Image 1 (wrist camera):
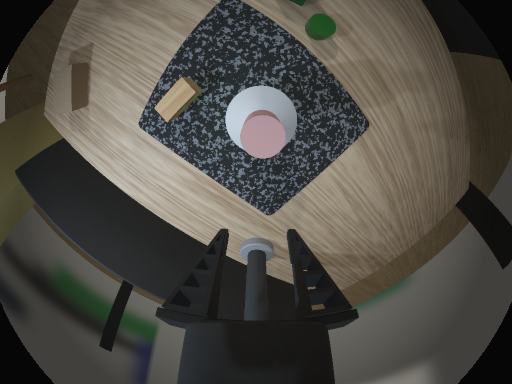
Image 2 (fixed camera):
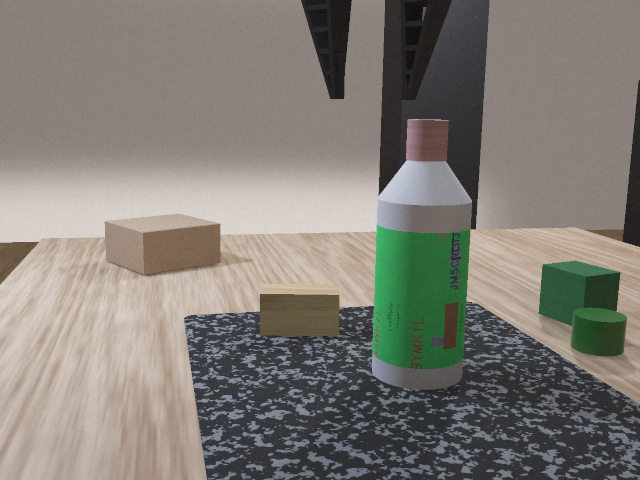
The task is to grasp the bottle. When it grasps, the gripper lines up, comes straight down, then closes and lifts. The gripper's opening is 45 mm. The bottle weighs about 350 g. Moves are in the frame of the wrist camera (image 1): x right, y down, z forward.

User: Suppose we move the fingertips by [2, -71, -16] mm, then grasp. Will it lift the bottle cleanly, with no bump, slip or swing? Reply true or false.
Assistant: true

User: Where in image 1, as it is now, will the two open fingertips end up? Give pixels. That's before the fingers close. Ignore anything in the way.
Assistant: [229, 133] and [293, 134]

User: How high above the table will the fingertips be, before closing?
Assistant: 168 mm

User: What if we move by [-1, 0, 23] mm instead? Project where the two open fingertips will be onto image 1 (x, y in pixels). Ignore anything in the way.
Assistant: [231, 226] and [281, 226]

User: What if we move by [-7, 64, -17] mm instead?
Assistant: [221, 311] and [277, 312]
